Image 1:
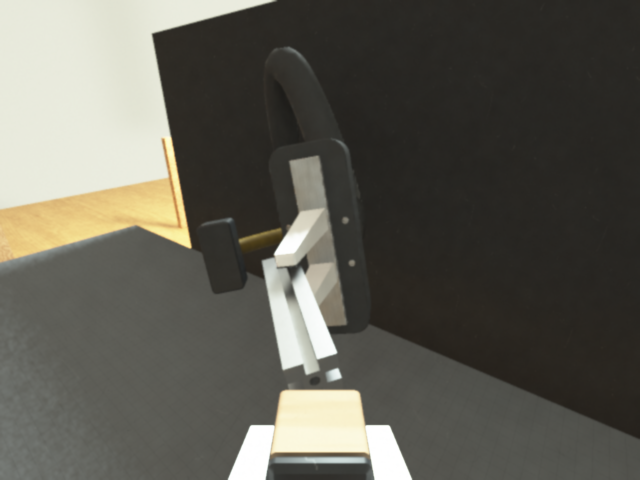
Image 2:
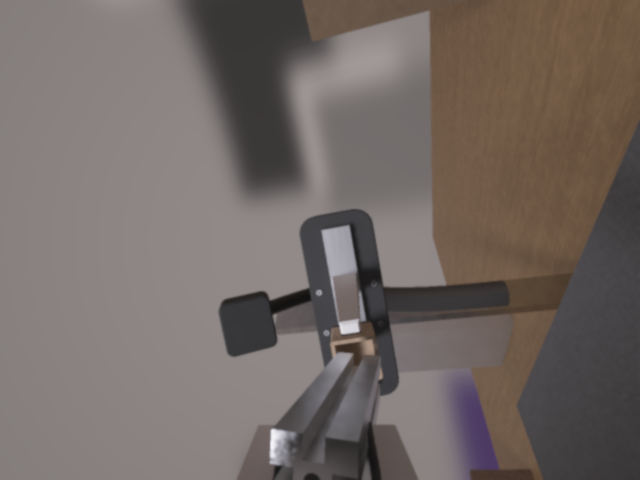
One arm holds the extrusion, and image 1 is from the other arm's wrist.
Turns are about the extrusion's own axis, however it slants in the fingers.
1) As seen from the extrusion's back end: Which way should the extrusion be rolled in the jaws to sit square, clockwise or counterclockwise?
counterclockwise
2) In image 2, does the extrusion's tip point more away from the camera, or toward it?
away
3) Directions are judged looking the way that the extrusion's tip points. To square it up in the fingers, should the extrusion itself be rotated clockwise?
no
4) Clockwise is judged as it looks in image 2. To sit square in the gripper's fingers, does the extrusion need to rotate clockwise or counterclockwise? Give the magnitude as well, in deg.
counterclockwise, 3°
